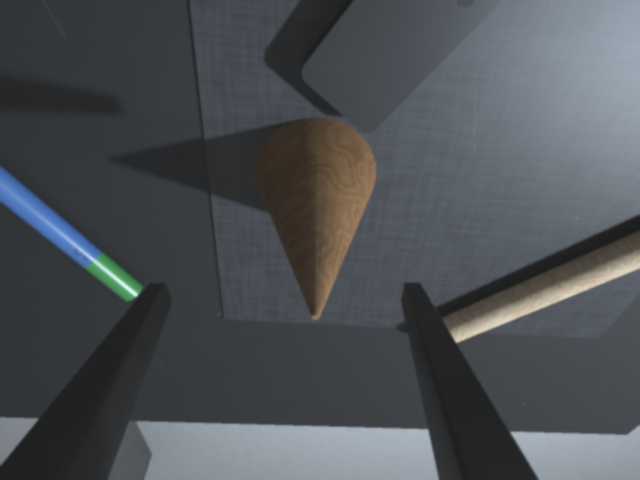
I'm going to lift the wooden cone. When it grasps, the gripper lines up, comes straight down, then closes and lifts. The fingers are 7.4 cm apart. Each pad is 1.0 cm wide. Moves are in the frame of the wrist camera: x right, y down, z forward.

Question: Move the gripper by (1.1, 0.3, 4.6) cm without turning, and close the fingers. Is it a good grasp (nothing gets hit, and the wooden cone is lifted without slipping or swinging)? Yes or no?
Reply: Yes

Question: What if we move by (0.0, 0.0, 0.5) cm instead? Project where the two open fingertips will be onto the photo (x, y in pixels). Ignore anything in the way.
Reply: (175, 289) and (399, 289)

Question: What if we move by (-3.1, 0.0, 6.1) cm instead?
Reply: (156, 274) and (310, 273)
